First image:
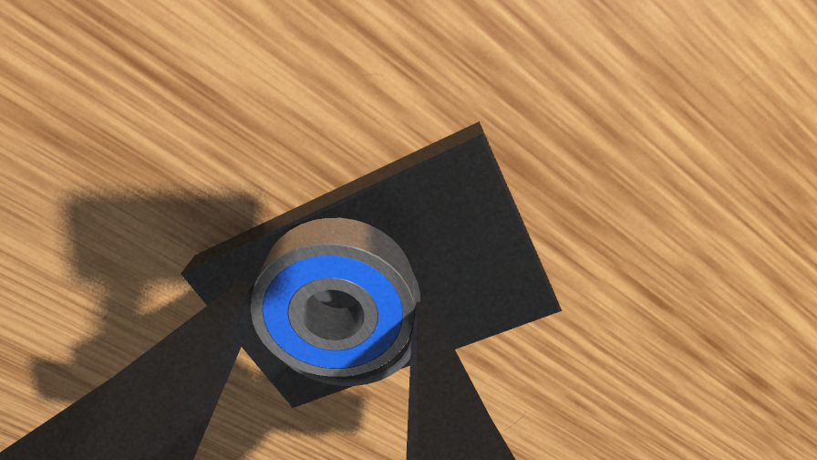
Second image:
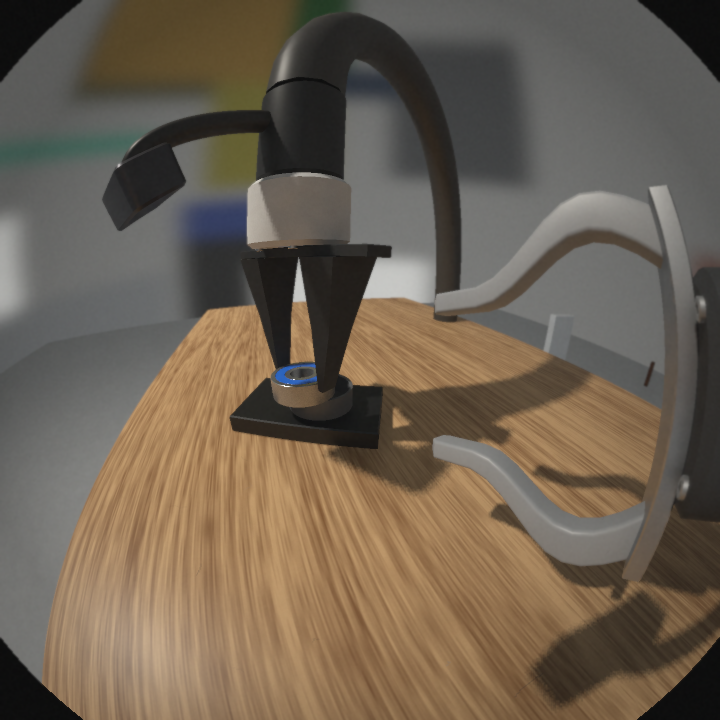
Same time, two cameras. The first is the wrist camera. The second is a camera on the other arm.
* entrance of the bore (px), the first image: (341, 328)
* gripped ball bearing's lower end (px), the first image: (338, 285)
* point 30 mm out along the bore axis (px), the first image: (324, 406)
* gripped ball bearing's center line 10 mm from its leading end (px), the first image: (334, 306)
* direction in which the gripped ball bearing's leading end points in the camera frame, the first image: [-0.02, -0.46, 0.89]
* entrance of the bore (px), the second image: (320, 384)
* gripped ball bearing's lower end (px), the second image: (304, 391)
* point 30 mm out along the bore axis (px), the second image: (318, 345)
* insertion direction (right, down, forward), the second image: [-0.02, 0.93, 0.37]
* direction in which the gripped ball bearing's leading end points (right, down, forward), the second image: [0.02, 0.94, 0.35]
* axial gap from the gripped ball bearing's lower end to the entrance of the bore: 1.1 mm
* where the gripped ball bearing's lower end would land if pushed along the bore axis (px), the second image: (304, 393)
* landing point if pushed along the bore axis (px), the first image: (339, 282)

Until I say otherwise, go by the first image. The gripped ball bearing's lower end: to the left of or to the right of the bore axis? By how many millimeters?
3.8 mm left

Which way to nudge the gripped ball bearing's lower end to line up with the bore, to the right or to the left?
right

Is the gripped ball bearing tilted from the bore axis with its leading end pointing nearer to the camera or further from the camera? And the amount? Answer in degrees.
1° further

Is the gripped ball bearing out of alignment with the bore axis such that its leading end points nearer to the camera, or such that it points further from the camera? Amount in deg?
1° further

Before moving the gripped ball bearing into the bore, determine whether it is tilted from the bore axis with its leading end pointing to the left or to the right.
left

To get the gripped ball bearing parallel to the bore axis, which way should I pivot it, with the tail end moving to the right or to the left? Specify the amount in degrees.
2° left

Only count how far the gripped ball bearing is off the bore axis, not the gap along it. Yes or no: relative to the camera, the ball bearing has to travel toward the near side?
No
